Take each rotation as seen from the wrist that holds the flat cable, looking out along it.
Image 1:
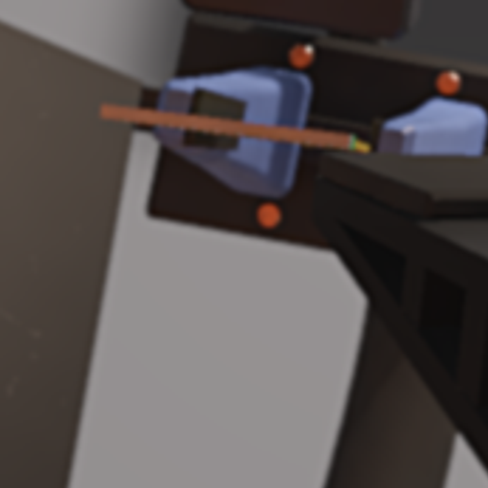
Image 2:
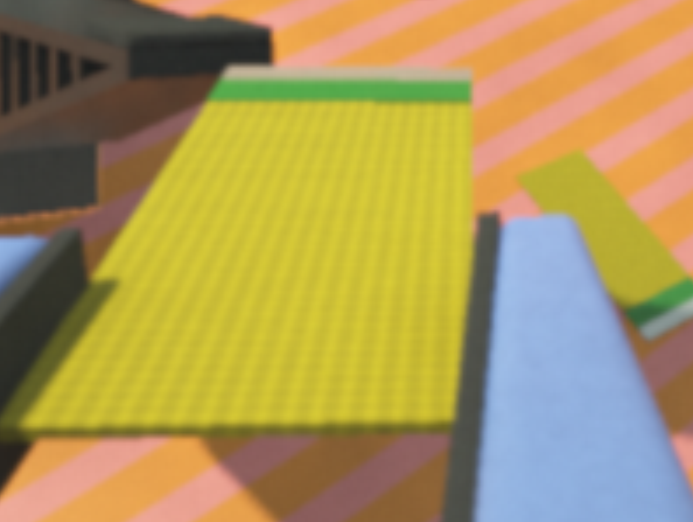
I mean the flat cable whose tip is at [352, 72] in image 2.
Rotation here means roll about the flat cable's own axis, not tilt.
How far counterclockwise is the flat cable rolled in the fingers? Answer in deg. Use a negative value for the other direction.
-3
